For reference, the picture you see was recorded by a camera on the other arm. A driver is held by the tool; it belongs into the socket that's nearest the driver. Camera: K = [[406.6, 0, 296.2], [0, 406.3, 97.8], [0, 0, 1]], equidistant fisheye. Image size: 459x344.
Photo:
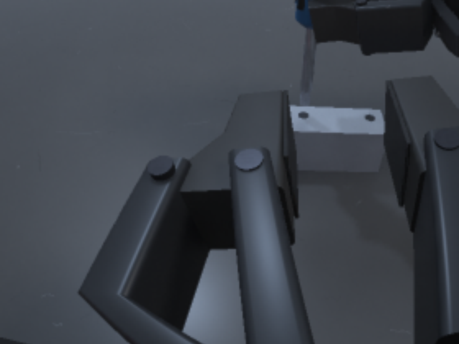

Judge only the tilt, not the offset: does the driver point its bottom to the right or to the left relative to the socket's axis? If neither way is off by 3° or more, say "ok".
ok
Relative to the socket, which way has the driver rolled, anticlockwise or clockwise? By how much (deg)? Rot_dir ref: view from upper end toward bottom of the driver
Unclear from this view: somewhere between 24° clockwise and 33° anticlockwise. I'd look again from closer, or from another side.
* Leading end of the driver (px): x=304, y=103
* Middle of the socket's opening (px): x=303, y=115
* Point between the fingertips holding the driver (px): x=310, y=9
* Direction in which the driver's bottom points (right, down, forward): [-0.07, 0.81, 0.58]
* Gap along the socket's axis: 8.1 mm
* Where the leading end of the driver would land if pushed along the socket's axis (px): x=303, y=115
